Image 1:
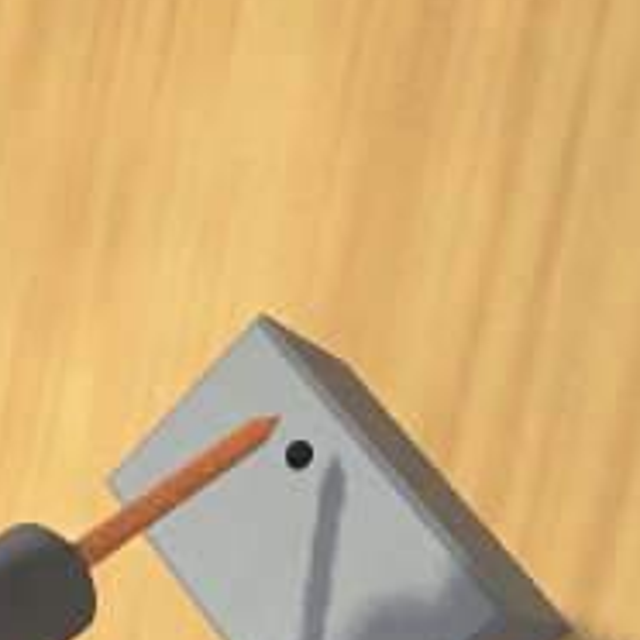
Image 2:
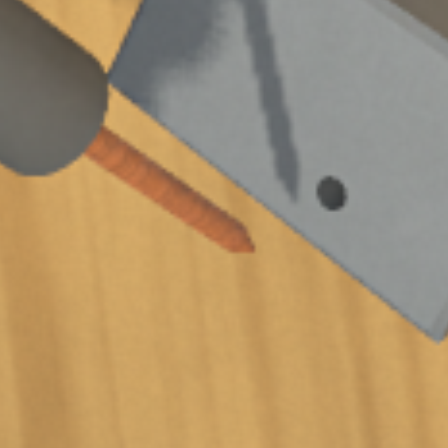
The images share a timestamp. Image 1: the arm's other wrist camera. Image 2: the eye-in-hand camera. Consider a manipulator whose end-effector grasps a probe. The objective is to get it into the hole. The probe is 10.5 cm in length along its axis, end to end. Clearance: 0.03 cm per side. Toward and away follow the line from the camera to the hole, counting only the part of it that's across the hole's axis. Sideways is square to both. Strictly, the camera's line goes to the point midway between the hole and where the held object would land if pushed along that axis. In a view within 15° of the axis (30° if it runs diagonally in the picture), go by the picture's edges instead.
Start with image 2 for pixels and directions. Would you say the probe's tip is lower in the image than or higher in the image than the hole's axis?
Lower

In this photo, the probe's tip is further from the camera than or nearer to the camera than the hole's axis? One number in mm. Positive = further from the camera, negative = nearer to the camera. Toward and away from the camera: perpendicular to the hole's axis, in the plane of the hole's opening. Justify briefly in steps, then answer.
Image 2: leading end at [253, 250], hole at [331, 193]
Image 1: leading end at [279, 417], hole at [299, 455]
Let g be the gap along the axis, d the offset away from image 2's camera, and s the offset downward in image 2
s ≈ 0.9 mm
In image 2 it looks 10.3 mm out along the axis: 0.53 g + 0.85 d = 10.3
In image 1 it looks 3.8 mm out along the axis: 0.45 g - 0.7 d + 0.55 s = 3.8
Solving: g = 13.3 mm, d = 3.8 mm
Answer: 3.8

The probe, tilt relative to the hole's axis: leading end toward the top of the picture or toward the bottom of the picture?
Down
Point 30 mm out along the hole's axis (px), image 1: [182, 405]
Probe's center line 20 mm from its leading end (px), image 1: [178, 487]
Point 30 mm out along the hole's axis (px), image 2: [189, 277]
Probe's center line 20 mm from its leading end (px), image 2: [166, 190]
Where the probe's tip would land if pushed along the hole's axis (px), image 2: [311, 215]
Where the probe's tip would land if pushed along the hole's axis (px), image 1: [324, 438]
